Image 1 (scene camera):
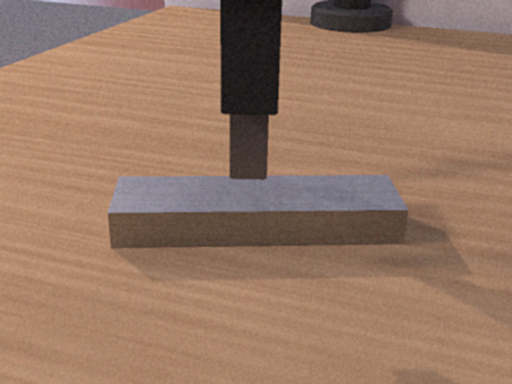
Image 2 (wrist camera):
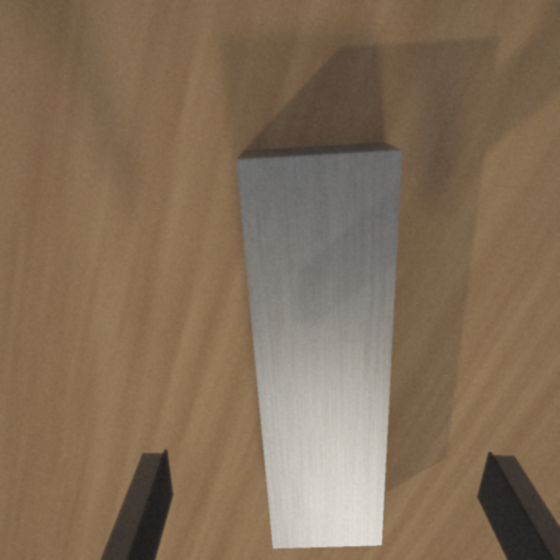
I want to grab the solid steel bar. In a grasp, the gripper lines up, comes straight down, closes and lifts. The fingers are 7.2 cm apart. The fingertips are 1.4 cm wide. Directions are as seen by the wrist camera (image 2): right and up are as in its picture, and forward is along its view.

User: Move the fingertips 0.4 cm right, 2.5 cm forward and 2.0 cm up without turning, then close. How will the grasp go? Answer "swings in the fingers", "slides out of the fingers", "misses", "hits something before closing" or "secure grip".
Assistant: secure grip

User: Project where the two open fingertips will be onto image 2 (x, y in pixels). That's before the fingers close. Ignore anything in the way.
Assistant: [206, 363] and [455, 364]
